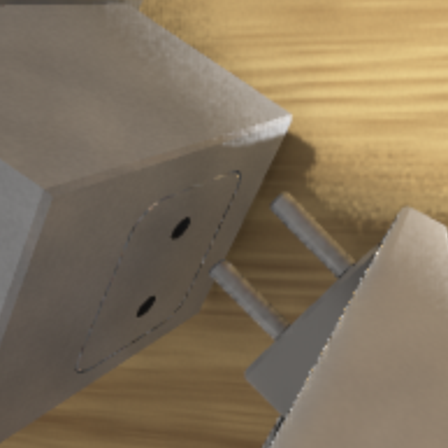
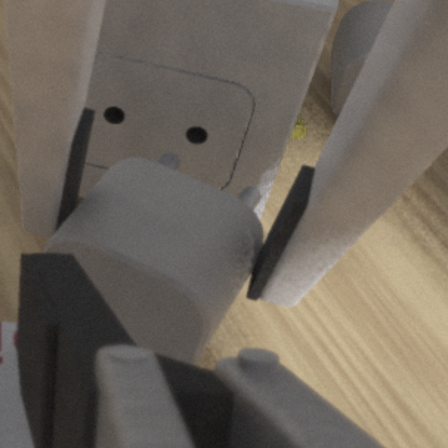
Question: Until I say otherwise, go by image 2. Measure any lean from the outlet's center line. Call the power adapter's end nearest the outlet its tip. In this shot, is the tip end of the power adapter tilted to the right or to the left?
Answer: It's tilted to the right.
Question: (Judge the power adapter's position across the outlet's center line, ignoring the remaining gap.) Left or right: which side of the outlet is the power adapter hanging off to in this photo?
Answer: right
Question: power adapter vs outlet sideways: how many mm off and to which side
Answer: 15 mm, right
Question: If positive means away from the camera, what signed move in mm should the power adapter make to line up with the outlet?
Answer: -3 mm
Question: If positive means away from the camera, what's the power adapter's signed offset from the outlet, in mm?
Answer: +3 mm
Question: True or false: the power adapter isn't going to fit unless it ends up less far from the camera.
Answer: True
